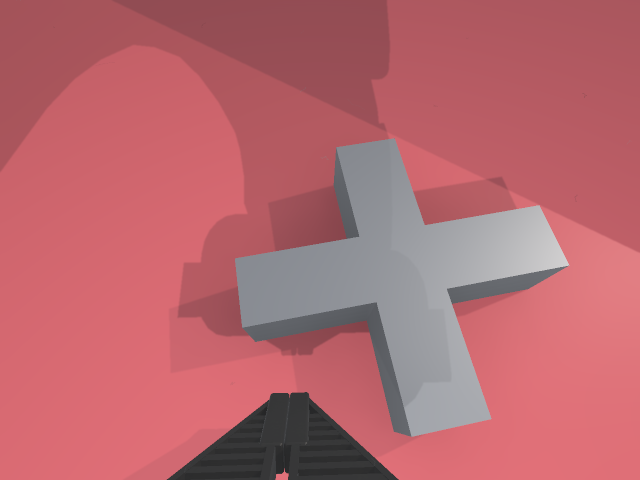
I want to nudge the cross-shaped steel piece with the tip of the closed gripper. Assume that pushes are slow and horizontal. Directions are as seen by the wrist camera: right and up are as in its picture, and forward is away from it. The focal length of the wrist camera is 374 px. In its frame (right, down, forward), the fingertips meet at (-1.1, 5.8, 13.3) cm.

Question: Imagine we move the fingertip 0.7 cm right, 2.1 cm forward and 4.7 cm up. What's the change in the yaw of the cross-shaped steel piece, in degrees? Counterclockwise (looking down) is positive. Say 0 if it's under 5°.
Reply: -18

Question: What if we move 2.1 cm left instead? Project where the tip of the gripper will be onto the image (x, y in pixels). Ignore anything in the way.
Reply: (231, 404)

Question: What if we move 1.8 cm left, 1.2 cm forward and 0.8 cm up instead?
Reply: (244, 369)
